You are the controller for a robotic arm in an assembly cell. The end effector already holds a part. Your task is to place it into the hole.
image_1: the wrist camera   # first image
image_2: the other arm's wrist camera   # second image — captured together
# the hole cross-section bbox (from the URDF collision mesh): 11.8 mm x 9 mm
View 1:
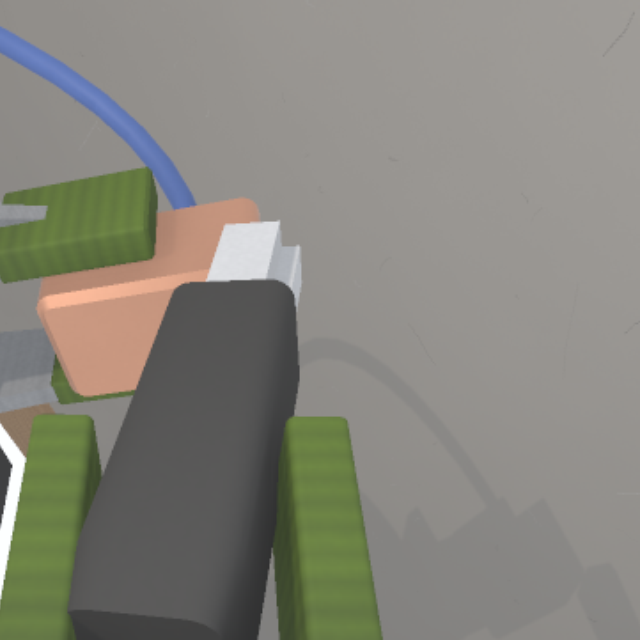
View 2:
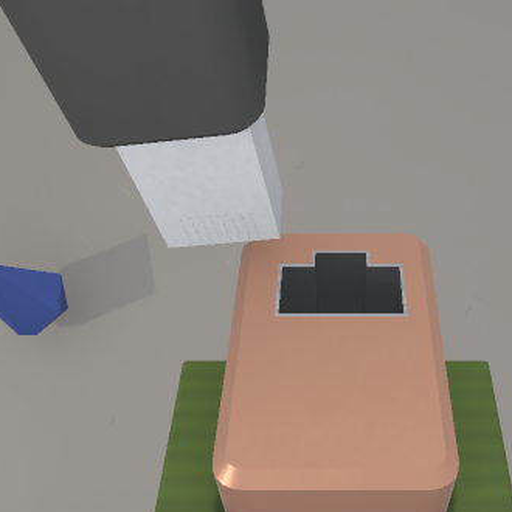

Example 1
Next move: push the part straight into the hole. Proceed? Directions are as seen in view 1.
No. Swing the part's back end 12° right and 6° to the far side, pivoting on its tip. Move the part 7.9 mm left and 12.6 mm to the far side. Then slide it straight in.
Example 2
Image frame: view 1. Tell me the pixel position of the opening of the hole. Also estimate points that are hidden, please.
(201, 338)
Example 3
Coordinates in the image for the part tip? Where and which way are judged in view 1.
(256, 265)
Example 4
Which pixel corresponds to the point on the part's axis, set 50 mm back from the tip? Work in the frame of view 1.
(168, 602)
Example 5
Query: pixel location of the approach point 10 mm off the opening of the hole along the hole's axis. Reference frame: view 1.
(202, 389)
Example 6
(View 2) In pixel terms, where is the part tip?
(226, 220)
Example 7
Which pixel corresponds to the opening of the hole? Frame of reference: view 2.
(341, 289)
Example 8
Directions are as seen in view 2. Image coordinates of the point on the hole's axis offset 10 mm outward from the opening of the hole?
(341, 197)
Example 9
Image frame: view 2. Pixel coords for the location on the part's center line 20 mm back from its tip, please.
(153, 24)
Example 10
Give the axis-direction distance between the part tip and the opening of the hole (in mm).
1.5 mm
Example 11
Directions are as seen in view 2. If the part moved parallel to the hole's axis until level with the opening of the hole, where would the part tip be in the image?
(228, 232)
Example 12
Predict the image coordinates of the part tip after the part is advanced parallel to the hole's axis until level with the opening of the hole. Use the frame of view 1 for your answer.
(256, 258)
